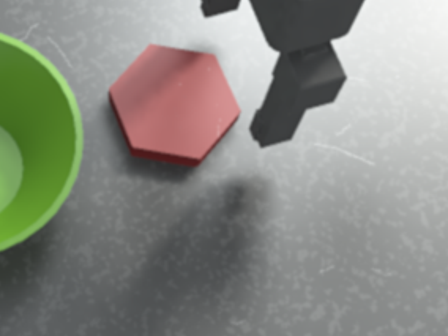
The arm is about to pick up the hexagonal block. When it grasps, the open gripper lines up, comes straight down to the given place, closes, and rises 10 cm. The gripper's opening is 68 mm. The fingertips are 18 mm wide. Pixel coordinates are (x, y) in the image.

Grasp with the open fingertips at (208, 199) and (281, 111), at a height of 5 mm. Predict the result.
The fingers miss it, and close on air.
